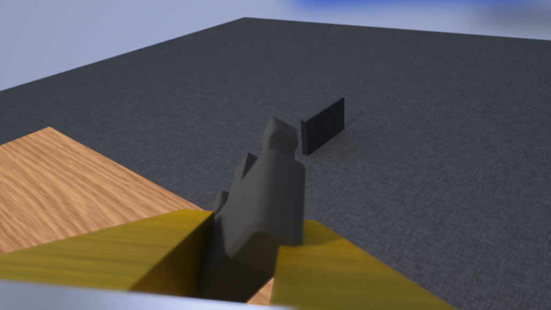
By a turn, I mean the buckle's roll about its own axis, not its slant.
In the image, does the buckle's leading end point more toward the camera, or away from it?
away
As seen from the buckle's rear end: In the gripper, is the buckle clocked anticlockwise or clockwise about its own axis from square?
clockwise
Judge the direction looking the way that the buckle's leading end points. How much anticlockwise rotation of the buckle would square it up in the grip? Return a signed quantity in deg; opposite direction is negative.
29
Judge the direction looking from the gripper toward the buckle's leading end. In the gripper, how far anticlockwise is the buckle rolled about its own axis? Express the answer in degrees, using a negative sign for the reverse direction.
-29
